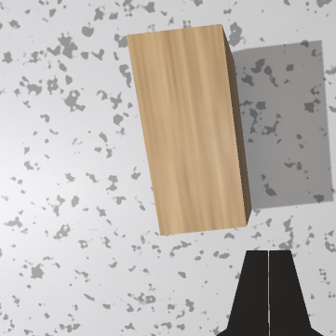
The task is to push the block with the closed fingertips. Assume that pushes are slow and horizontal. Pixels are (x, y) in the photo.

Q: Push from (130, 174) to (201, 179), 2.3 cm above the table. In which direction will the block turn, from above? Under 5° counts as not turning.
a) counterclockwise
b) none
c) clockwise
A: a
